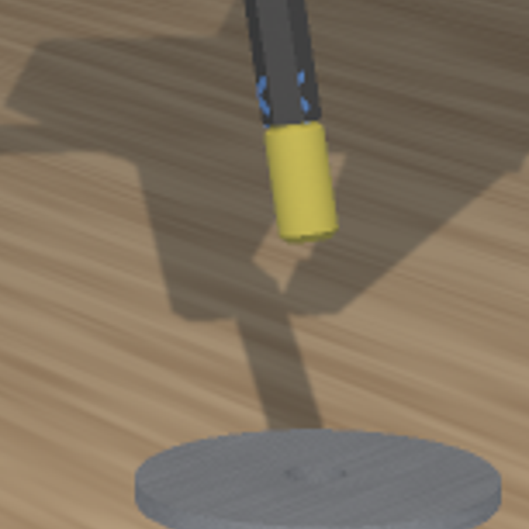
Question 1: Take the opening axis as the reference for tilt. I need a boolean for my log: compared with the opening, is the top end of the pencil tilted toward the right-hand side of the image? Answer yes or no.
no
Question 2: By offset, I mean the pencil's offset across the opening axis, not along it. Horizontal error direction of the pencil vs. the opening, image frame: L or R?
L
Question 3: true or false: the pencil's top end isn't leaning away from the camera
false
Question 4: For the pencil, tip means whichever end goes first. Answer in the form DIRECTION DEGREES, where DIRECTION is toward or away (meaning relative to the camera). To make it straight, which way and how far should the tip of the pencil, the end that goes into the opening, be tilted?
away 7
